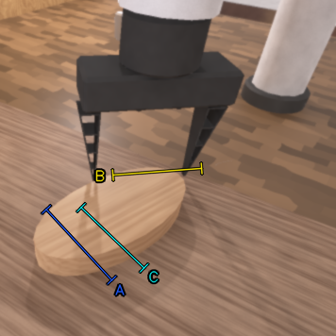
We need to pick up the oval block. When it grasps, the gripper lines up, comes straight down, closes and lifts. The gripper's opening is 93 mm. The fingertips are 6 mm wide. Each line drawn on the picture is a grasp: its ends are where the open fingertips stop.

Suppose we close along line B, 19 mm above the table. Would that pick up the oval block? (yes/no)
no
